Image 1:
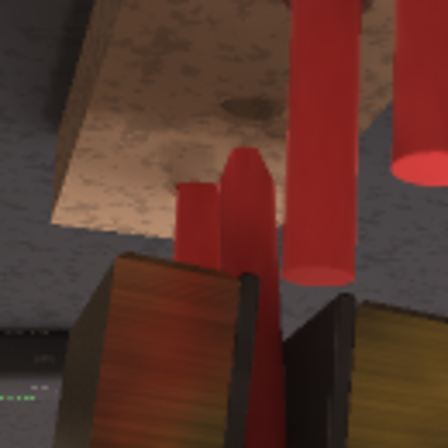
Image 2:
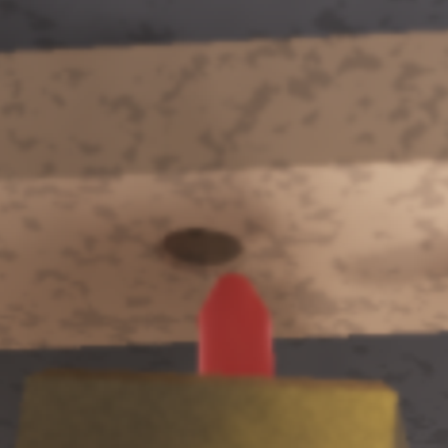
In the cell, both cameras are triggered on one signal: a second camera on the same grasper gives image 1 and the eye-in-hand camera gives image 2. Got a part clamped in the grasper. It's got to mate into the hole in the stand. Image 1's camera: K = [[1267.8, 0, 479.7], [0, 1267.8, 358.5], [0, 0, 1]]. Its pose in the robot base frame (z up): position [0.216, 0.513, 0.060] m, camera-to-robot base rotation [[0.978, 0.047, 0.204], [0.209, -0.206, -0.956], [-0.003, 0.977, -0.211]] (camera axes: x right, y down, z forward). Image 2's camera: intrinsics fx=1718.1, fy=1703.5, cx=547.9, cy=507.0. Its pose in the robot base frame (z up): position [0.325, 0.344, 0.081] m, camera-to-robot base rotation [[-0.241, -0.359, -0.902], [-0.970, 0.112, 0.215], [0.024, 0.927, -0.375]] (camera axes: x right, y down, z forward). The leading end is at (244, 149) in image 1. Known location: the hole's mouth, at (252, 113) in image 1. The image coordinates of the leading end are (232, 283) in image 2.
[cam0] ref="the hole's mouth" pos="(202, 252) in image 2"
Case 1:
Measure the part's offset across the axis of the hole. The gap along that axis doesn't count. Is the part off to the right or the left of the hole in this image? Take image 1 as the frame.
The left
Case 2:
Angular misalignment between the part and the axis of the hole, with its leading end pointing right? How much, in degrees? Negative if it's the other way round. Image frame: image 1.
-5
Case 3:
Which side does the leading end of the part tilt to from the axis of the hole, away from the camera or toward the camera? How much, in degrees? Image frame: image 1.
Toward, 7 degrees
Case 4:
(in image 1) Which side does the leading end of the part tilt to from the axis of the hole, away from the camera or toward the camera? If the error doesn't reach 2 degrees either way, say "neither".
Toward
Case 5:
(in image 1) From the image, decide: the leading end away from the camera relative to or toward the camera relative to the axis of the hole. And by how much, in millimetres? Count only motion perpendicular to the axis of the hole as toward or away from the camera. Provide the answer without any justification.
Away, 2 mm
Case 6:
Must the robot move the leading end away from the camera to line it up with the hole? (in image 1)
No
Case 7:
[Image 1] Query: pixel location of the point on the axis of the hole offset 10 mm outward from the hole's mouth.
(248, 212)
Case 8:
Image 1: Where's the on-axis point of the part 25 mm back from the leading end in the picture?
(256, 405)
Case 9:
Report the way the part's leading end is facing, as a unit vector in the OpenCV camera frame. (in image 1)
[-0.06, -1.00, 0.07]
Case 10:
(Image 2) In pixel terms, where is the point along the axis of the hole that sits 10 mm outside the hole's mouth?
(195, 366)
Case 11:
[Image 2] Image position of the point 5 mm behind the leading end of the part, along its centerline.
(235, 336)
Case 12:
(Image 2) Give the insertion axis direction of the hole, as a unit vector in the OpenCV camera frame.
[-0.02, -0.93, 0.38]
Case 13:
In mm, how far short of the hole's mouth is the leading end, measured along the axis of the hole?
3 mm
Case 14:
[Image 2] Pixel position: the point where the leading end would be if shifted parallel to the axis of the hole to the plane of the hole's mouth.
(234, 251)
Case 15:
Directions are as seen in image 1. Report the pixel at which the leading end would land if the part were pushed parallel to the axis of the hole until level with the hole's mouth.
(246, 122)
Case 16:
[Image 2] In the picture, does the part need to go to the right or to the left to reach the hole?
It needs to go to the left.
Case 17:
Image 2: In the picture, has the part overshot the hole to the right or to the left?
It has overshot to the right.
